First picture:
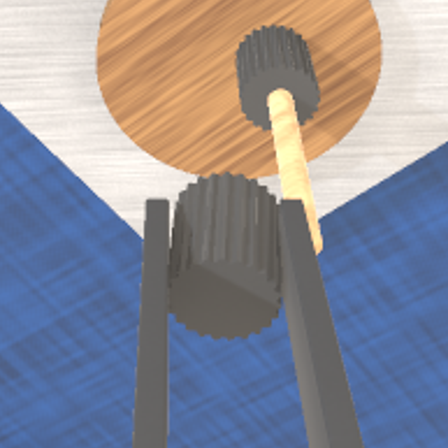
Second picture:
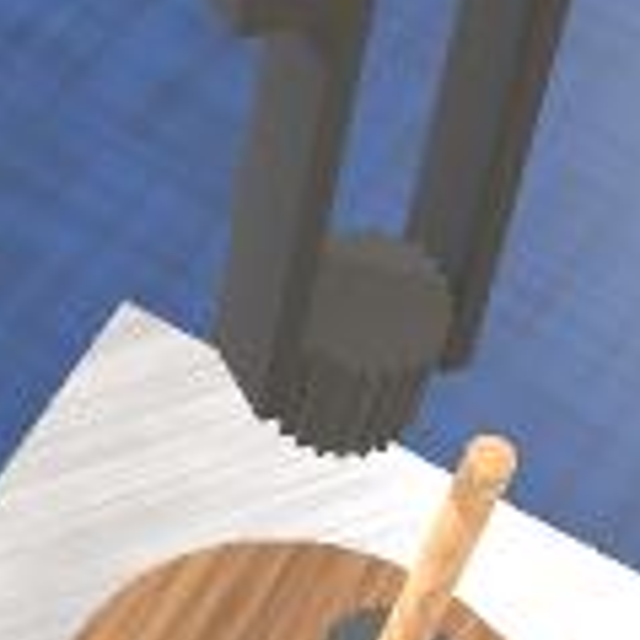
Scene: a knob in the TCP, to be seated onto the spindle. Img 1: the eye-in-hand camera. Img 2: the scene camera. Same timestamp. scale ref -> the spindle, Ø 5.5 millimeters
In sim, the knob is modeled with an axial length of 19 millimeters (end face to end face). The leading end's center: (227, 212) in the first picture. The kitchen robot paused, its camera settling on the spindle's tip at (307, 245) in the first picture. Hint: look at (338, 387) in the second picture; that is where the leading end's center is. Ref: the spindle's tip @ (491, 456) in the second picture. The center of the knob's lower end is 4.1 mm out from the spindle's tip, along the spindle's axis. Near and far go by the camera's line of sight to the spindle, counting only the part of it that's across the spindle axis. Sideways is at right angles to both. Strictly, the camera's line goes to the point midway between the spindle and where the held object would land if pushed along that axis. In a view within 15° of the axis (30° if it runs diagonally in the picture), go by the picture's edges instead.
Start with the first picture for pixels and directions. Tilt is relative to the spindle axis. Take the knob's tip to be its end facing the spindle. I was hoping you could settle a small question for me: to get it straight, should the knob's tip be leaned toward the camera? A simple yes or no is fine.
No
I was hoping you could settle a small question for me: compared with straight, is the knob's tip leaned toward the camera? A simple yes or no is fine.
Yes
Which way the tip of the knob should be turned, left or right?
It should be turned to the left.
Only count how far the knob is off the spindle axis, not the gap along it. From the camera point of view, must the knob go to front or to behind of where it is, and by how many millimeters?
To behind, 13 mm
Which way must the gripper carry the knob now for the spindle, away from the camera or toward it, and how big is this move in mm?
Away from the camera, 13 mm.
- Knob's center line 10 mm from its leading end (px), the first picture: (225, 257)
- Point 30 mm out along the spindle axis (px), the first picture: (332, 385)
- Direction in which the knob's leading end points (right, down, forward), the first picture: [0.09, -0.52, 0.85]
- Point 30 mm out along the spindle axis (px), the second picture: (569, 292)
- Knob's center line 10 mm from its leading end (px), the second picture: (354, 341)
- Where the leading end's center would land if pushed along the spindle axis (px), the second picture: (330, 408)
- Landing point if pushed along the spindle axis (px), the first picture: (226, 196)
